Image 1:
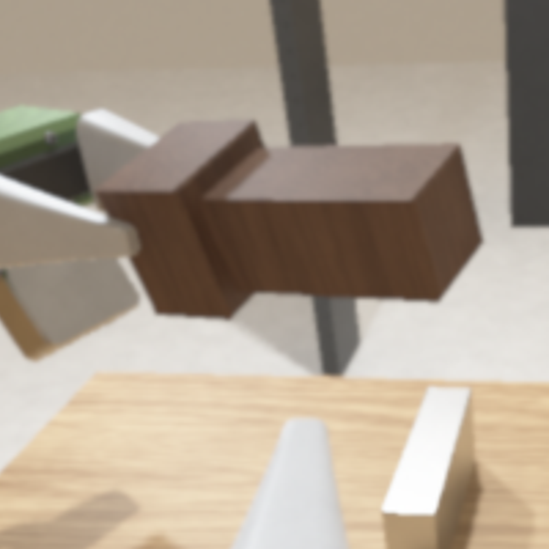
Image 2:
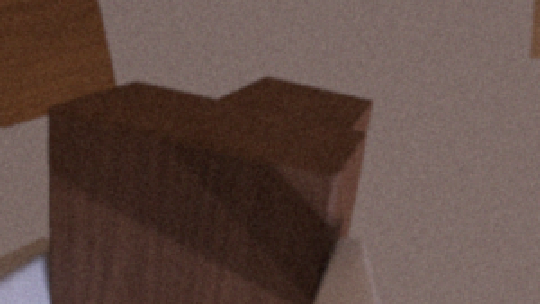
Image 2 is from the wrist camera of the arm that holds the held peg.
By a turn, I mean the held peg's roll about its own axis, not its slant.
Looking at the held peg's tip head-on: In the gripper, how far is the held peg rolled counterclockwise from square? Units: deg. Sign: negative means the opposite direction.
+12
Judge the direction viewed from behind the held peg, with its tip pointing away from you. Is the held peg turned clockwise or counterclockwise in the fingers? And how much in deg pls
12° clockwise
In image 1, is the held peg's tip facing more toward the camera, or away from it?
toward
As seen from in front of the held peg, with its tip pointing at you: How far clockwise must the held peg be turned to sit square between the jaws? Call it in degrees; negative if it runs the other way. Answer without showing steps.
+12
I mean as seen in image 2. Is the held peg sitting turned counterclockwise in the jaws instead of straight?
no
